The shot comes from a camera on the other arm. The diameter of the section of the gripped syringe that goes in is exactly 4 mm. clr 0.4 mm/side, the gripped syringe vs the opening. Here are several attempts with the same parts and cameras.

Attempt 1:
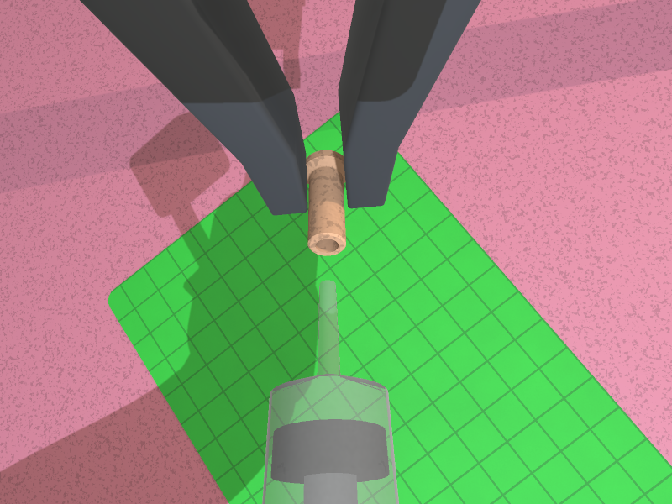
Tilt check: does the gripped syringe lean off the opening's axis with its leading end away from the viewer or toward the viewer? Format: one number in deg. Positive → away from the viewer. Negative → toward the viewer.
0
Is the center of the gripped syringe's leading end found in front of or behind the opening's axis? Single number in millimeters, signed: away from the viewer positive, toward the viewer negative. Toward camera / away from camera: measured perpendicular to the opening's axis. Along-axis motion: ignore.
0
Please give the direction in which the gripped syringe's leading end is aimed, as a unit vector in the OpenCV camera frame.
[-0.02, -0.81, 0.58]
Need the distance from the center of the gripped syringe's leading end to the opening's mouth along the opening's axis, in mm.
9 mm

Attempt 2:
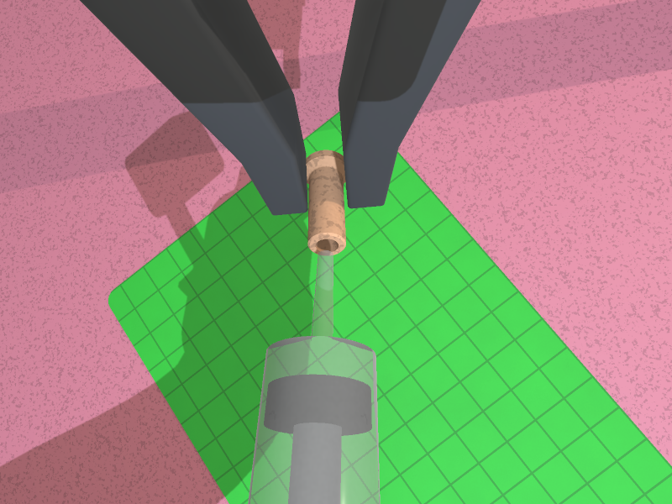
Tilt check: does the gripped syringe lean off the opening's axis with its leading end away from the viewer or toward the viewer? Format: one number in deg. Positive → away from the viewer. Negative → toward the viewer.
-3
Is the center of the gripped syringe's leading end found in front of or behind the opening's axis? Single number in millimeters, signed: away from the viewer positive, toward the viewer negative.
0
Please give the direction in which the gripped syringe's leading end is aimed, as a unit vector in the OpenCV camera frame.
[0.03, -0.84, 0.54]
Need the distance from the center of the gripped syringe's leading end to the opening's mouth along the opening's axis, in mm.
2 mm

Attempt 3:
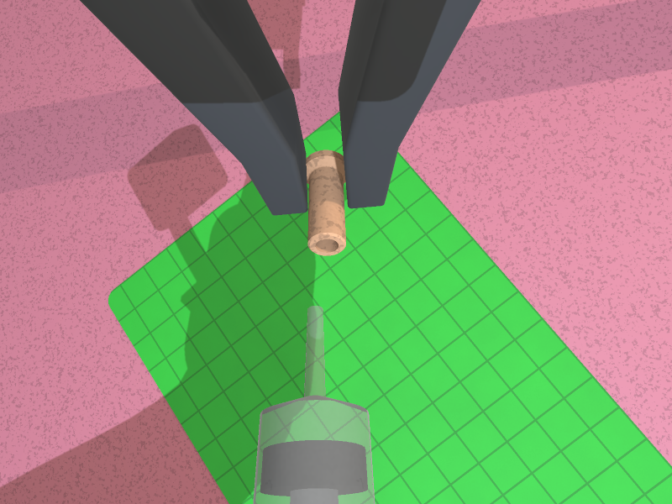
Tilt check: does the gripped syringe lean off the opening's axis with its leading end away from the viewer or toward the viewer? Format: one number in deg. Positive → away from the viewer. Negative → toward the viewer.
0
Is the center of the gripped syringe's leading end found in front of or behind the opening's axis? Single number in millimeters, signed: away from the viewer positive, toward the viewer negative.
8
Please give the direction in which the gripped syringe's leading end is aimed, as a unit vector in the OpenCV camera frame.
[-0.02, -0.81, 0.58]
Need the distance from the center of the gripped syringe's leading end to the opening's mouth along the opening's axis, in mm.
10 mm

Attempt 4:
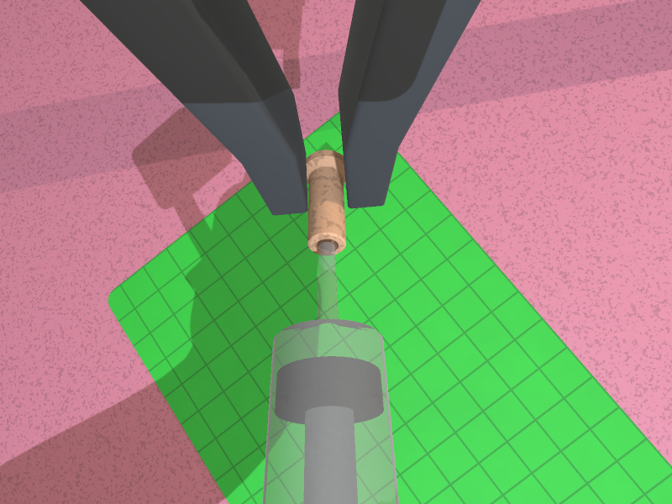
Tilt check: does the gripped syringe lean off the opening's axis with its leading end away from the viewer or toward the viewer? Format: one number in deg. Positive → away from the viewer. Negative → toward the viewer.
0
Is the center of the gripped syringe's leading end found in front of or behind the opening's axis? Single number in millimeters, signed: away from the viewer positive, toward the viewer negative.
0
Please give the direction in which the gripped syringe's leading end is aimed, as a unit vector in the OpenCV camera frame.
[-0.03, -0.81, 0.58]
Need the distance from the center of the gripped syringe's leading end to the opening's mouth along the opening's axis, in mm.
0 mm
